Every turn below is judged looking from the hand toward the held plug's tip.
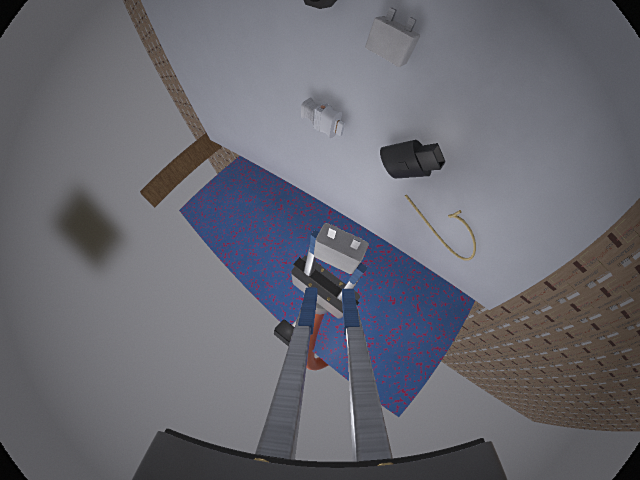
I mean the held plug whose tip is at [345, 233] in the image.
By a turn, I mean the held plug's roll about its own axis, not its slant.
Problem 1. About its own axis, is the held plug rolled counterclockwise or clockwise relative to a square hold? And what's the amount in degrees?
clockwise, 12 deg

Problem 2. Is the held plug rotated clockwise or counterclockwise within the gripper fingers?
clockwise
